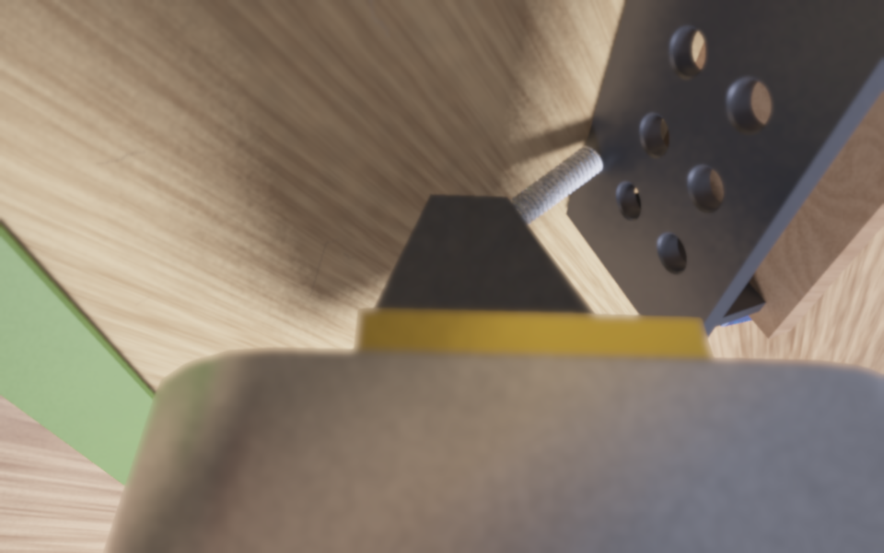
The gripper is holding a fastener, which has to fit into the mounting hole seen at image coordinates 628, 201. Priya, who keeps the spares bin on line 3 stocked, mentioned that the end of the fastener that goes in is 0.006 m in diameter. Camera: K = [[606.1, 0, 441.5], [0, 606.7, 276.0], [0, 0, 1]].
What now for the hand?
Swing the fastener's tail end 20.1° up in the image, pivoting on its tip. Move the fastener 9.5 mm down in the image and 6.9 mm toward the camera. Then push it straight in.
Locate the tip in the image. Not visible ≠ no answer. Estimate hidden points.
(591, 158)
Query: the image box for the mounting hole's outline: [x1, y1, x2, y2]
[617, 183, 639, 219]
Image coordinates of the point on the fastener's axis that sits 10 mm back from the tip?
(553, 187)
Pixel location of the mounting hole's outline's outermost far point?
(618, 203)
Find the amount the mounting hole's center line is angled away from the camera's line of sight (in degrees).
56.3
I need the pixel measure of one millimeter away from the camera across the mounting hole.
3.2
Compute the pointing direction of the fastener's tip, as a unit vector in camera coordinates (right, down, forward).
[0.78, -0.58, 0.22]
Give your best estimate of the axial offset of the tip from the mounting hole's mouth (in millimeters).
1.1
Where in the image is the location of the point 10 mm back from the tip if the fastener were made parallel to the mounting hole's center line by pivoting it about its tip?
(545, 170)
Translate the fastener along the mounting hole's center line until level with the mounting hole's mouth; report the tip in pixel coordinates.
(596, 157)
